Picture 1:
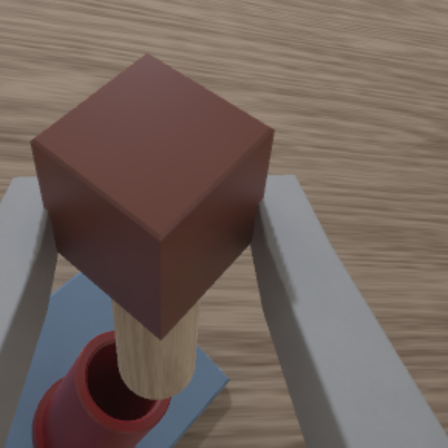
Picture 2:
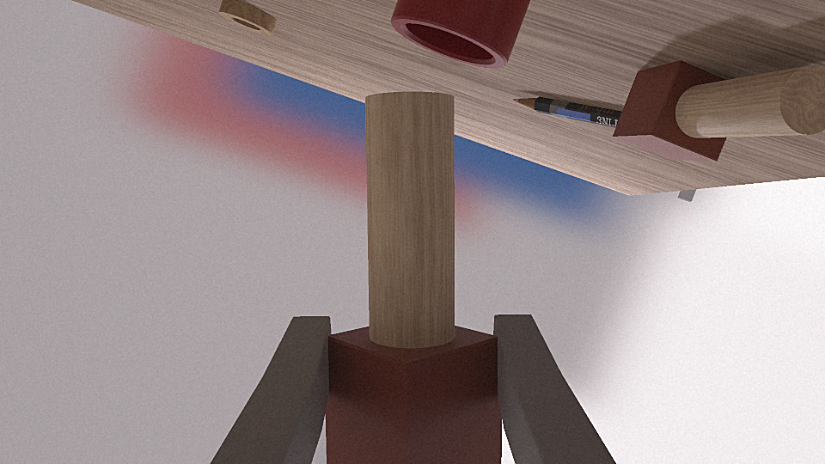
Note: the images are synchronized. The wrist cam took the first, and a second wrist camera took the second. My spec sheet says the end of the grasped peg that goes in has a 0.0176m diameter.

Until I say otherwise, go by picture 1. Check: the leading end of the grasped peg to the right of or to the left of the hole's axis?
right
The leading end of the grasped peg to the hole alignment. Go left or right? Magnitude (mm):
left, 3.6 mm
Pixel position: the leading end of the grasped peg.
(156, 360)
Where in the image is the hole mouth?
(124, 379)
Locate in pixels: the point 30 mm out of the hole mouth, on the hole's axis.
(169, 323)
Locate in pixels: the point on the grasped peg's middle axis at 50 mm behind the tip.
(154, 237)
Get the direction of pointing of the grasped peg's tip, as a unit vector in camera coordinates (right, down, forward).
[0.01, 0.71, 0.70]
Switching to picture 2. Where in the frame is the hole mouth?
(448, 45)
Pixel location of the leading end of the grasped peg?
(409, 97)
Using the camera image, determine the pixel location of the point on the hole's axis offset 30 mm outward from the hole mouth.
(396, 189)
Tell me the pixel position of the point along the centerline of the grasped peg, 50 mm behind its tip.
(412, 344)
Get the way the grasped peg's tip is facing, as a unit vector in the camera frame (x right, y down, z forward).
[-0.01, -1.00, -0.10]
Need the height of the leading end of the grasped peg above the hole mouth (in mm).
12.1 mm
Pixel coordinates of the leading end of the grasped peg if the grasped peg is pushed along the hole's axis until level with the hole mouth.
(430, 38)
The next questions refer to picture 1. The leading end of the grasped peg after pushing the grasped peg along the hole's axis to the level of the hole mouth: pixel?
(139, 380)
